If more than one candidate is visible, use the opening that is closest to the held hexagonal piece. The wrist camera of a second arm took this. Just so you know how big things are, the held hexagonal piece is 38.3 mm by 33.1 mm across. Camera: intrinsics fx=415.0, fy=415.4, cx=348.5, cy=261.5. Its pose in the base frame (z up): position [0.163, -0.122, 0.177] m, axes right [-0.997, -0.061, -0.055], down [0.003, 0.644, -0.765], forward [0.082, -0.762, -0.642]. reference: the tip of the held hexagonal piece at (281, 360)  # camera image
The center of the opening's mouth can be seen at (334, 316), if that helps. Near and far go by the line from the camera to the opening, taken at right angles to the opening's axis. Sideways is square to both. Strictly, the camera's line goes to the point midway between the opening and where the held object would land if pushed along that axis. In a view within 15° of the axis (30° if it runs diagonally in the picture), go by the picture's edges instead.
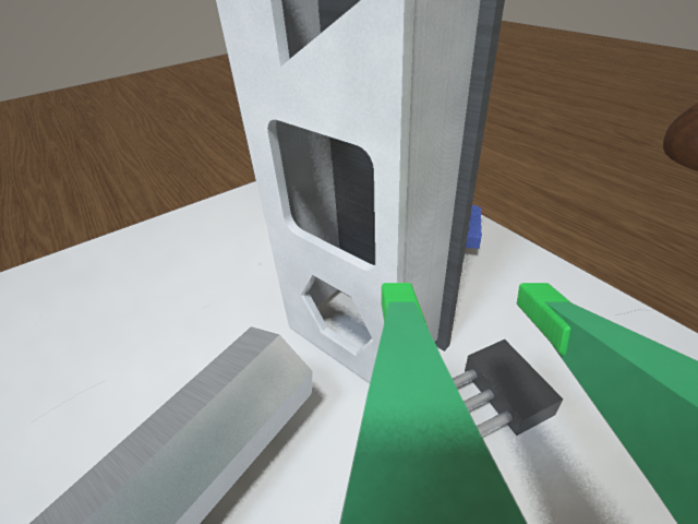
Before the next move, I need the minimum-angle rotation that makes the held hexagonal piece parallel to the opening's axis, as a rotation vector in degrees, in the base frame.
[0, 0, -5]

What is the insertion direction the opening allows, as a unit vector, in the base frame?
[-0.61, -0.79, 0.00]

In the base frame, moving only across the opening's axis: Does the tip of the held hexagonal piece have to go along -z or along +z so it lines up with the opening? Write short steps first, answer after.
Move down in the image ≈ 0.8 mm, along [-0.65, 0.50, -0.56]
Move farther from the camera ≈ -2.5 mm, along [0.45, -0.34, -0.83]
z: 0.8 × -0.56 + -2.5 × -0.83 = 1.6 mm
Answer: +z

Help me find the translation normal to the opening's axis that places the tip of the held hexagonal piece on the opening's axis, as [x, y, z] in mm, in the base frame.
[-1.7, 1.3, 1.6]

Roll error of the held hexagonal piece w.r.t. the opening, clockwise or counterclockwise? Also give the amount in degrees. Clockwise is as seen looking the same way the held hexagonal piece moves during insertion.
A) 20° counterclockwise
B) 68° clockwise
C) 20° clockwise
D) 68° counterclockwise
A

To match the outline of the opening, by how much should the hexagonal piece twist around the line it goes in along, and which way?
Clockwise, 20°.

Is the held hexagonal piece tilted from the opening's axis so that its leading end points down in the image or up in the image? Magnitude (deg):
Up, 5°

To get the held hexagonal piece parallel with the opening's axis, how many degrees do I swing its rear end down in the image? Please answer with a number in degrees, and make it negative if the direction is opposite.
-5

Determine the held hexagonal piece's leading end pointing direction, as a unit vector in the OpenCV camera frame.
[0.58, -0.55, 0.60]

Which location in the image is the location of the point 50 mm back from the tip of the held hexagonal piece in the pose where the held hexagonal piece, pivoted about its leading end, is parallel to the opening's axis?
(176, 451)

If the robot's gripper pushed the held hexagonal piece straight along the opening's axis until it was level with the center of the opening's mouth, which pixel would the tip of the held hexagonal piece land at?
(331, 316)
